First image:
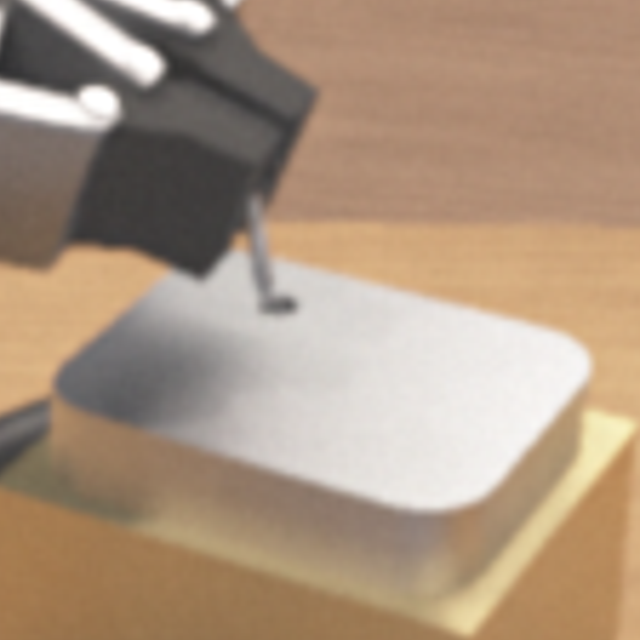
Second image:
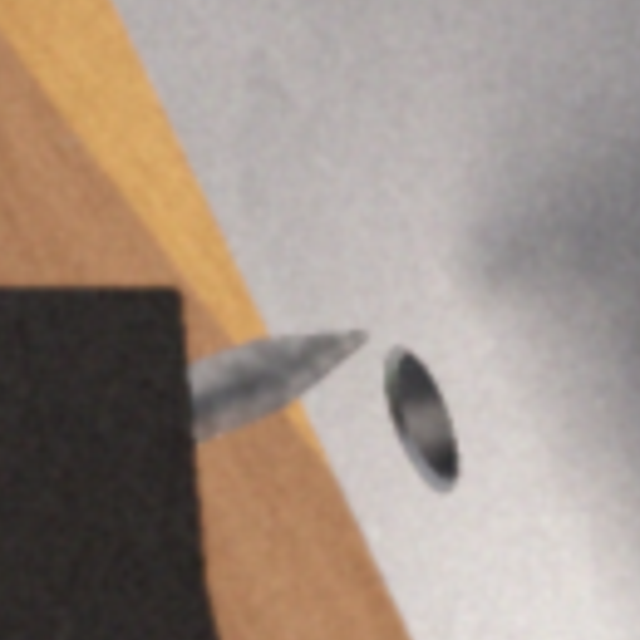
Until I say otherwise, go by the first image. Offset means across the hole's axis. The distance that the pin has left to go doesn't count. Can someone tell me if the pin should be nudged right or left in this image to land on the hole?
It should be nudged right.
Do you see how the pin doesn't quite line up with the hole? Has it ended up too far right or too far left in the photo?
It's ended up too far left.
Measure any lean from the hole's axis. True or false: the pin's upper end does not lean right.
true
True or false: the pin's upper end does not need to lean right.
false
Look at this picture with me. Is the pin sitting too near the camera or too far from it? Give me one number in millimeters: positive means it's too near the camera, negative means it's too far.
+7.3 mm
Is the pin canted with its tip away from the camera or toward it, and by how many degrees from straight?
Tip away from the camera, 4°
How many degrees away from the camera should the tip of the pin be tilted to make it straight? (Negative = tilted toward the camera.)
-4°
